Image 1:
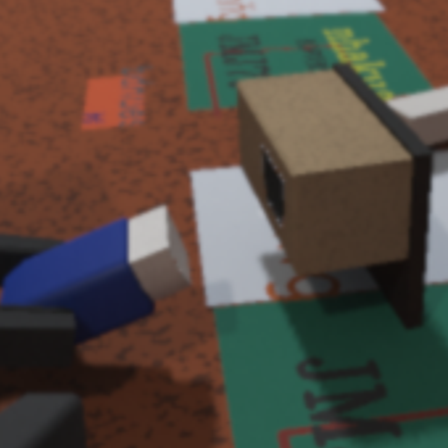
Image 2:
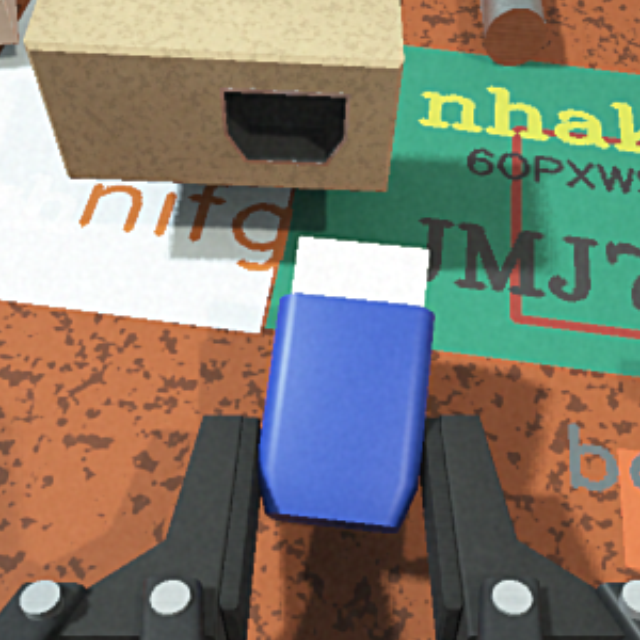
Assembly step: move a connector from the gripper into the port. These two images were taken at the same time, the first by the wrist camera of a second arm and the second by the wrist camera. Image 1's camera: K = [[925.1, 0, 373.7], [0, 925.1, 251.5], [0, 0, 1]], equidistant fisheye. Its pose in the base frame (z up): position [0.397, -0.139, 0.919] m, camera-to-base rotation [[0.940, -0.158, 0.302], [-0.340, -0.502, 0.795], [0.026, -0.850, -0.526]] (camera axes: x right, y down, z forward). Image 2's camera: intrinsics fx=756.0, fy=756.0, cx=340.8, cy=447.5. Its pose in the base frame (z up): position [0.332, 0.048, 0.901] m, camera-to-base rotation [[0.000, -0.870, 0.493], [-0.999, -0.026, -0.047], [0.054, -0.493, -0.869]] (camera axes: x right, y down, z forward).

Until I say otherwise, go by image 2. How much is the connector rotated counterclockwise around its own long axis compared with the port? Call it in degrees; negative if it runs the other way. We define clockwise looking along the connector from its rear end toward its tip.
3
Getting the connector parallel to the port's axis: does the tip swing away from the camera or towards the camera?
Away
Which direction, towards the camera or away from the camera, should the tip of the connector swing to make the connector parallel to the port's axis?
Away
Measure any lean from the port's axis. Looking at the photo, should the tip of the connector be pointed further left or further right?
It should be pointed further left.
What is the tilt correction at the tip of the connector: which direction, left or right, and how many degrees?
Left, 6°
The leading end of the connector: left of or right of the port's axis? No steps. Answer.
Right
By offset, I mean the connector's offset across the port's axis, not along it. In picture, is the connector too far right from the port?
Yes
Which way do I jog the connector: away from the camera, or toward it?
toward
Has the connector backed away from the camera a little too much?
Yes
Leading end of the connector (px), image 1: [178, 248]
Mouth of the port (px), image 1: [273, 189]
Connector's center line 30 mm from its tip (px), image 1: [60, 297]
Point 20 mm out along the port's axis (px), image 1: [191, 201]
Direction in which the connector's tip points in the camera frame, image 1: [0.93, -0.38, 0.03]
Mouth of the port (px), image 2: [285, 129]
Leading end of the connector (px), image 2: [363, 261]
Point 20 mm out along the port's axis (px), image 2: [281, 212]
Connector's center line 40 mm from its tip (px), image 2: [334, 508]
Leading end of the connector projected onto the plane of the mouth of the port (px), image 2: [361, 151]
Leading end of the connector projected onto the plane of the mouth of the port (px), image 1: [288, 230]
